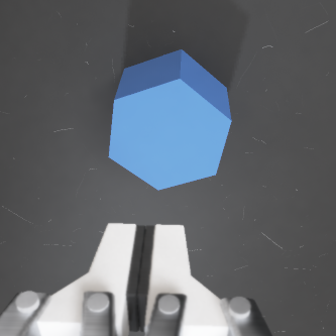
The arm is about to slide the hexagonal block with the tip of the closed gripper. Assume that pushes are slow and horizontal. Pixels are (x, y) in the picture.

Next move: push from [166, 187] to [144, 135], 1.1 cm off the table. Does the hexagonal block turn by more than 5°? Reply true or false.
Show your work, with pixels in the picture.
In the picture, it goes mostly up.
The center of mass is at [169, 121]. Projected to the push's height, it's at [170, 113].
The push's line passes left of the center of mass.
Pushing up, left of the center of mass, turns it clockwise.
Answer: true
